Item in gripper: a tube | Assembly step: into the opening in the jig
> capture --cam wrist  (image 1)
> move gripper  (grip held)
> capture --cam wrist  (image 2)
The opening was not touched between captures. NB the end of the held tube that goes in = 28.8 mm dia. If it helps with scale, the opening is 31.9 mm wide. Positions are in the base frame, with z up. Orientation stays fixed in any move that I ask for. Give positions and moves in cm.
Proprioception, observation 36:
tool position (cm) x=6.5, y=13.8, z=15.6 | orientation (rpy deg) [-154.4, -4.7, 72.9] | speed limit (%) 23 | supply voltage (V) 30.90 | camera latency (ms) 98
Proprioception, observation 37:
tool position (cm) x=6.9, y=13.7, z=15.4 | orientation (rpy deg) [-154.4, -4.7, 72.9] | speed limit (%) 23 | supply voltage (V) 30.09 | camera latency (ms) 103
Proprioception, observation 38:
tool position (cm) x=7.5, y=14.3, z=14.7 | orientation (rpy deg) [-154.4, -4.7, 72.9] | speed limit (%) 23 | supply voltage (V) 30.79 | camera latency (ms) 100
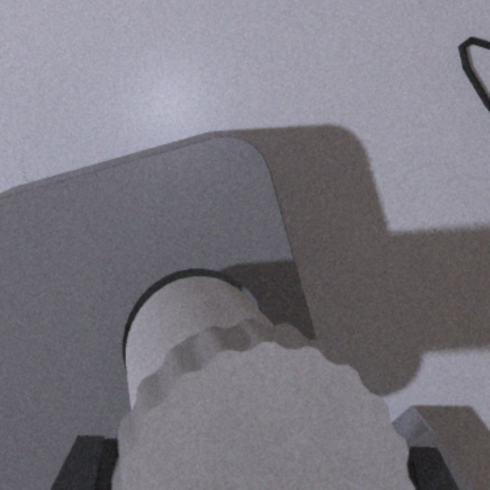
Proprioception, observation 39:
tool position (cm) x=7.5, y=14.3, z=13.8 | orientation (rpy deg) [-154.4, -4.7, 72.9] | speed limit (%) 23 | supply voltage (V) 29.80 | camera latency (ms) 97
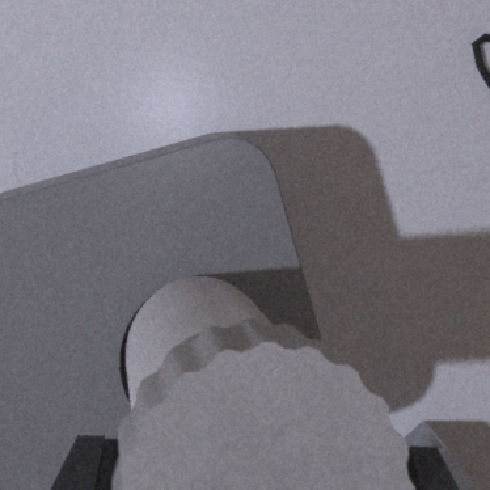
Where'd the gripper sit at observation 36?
x=6.5, y=13.8, z=15.6
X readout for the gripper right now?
7.5
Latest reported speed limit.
23%
